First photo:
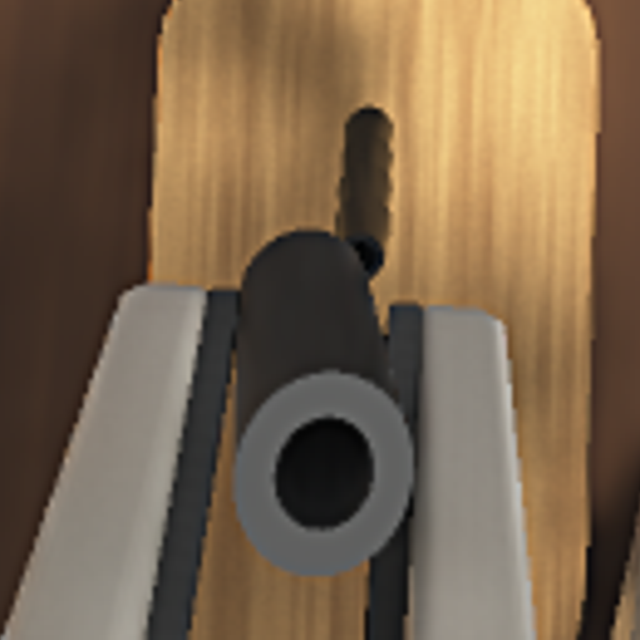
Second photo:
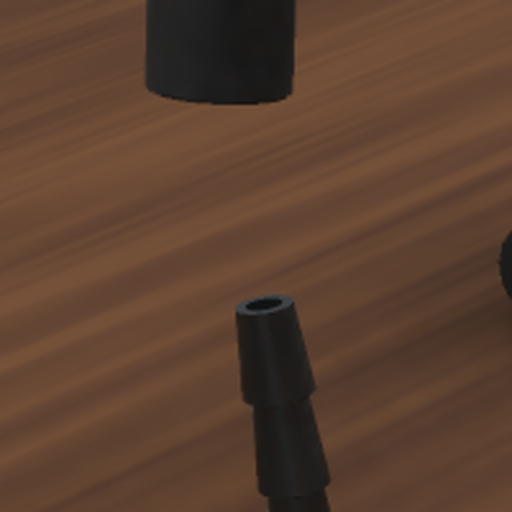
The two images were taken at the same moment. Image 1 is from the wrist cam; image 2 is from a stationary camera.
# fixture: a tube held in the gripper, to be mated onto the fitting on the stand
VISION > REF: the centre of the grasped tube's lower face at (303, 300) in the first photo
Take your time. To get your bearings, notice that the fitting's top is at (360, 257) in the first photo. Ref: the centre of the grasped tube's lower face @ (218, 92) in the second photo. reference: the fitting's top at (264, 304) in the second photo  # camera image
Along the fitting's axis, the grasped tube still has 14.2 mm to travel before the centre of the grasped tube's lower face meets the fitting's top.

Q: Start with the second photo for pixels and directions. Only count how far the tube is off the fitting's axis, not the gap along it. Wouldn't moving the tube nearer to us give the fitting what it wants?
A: Yes

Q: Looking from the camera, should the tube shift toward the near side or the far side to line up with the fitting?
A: Near side

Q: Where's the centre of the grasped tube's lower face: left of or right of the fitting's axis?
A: left

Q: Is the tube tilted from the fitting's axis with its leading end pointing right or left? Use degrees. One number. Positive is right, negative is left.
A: -11.2

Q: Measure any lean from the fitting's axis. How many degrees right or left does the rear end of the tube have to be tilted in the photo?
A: 11.2° left.

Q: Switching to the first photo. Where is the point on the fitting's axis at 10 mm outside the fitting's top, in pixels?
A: (357, 316)

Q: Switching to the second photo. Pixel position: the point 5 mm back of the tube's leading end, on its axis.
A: (220, 20)

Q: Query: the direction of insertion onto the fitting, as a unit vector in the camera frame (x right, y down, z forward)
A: [0.12, 0.90, 0.43]

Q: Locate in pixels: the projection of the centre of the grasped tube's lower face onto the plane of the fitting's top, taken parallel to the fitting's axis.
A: (251, 284)

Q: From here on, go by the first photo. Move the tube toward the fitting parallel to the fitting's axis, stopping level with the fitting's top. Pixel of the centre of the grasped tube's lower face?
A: (315, 218)

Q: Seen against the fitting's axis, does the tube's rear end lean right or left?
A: right

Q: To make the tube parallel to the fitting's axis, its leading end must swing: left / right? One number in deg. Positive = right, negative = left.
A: 5.1
